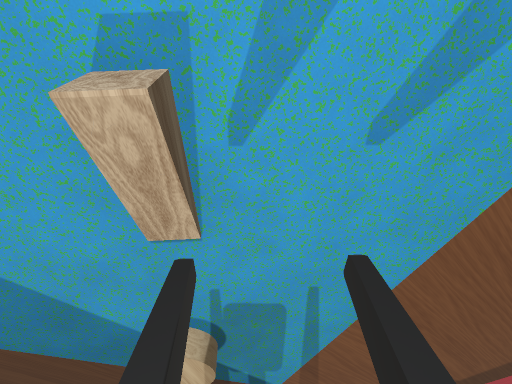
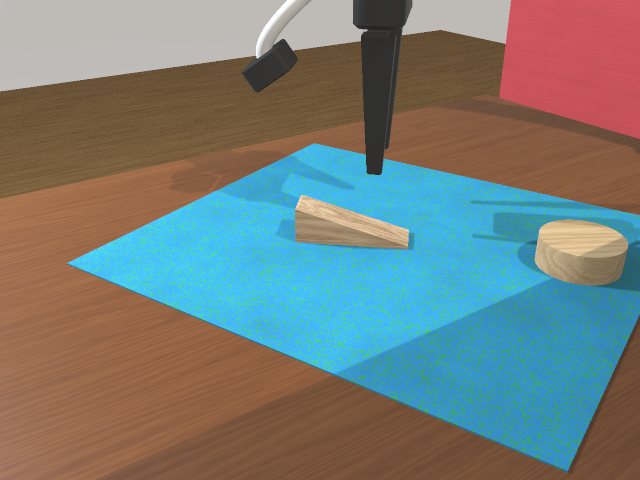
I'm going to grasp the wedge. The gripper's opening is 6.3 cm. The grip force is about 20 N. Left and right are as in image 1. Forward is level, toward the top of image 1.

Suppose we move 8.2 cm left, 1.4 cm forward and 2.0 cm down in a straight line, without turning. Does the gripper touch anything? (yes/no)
no
